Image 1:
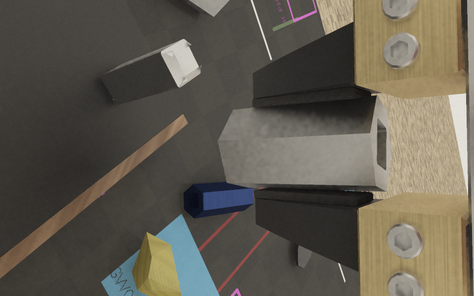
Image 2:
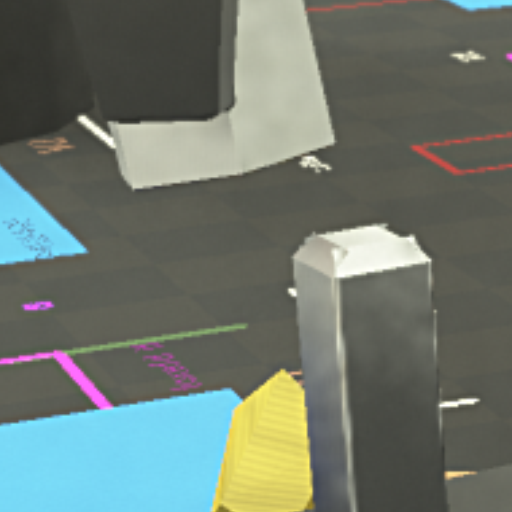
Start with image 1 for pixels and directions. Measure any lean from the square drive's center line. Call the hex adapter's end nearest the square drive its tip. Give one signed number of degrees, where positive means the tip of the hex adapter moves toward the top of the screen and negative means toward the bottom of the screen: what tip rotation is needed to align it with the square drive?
-5
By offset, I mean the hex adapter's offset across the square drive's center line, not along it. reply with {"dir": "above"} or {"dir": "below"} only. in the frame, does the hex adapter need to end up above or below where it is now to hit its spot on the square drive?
{"dir": "above"}
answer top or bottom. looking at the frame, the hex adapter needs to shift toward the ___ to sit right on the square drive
top
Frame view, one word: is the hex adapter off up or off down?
down
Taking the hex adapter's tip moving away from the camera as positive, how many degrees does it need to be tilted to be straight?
8°
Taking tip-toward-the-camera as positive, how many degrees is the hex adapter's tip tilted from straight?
8 degrees
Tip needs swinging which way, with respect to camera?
Away from the camera.
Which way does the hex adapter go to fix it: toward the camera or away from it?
Toward the camera, 10.3 mm.
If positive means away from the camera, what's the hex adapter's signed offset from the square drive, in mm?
+10.3 mm
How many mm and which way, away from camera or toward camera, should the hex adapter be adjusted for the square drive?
10.3 mm toward the camera.
